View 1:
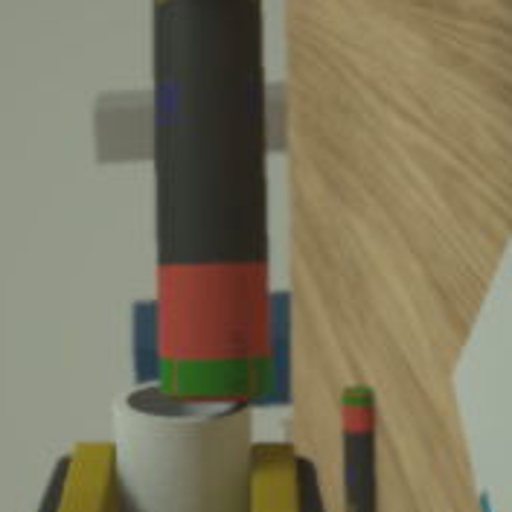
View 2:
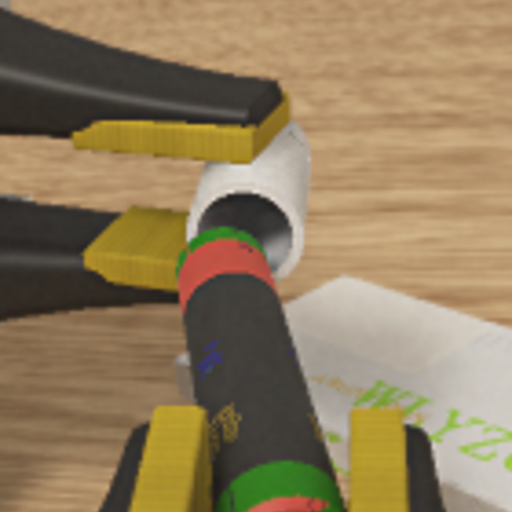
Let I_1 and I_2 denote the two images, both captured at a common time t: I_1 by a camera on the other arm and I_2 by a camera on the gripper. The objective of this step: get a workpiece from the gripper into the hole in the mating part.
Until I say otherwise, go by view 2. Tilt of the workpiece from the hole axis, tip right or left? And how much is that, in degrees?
Left, 11°
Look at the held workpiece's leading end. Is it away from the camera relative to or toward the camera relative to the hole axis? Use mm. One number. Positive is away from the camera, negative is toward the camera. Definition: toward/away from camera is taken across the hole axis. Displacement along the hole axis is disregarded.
+4.5
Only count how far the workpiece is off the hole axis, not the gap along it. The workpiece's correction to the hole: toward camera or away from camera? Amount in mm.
Toward camera, 4.5 mm.
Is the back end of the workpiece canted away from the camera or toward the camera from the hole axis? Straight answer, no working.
Toward
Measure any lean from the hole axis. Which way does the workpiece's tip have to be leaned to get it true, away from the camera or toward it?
Toward
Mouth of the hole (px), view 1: x=182, y=399
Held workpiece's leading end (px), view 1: x=216, y=397
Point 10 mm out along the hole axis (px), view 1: x=181, y=312
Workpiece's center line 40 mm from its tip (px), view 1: x=207, y=36
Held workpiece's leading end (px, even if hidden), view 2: x=221, y=267
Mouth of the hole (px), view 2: x=244, y=236
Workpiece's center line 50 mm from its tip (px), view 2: x=272, y=484
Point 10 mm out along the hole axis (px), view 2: x=238, y=271
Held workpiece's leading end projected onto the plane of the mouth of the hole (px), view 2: x=222, y=263
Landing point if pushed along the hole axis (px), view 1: x=216, y=407
